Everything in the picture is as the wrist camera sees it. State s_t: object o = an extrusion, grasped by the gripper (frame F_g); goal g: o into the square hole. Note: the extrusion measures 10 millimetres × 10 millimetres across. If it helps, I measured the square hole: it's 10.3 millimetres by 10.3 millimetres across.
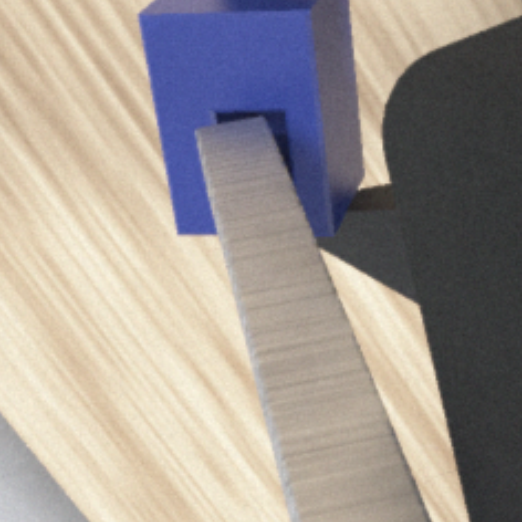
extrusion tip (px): [236, 157]
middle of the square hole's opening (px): [253, 148]
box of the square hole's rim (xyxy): [213, 113, 292, 182]
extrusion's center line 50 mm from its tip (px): [283, 301]
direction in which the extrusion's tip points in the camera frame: [-0.21, -0.53, 0.82]
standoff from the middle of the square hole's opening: 0.0079 m
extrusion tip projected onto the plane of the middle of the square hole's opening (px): [251, 136]
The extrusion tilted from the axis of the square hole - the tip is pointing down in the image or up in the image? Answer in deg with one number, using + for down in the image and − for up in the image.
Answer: 3
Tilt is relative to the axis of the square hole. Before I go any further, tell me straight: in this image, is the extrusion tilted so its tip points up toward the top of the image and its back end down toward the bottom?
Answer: No
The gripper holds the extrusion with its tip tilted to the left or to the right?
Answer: The tip is tilted to the left.
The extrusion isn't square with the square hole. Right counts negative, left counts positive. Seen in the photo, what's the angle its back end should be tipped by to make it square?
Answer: 21°
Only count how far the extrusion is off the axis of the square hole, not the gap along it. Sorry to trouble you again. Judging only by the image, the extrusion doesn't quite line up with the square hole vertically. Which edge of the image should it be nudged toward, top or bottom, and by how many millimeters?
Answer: Bottom, 1.8 mm
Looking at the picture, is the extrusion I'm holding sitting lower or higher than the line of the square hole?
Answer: higher
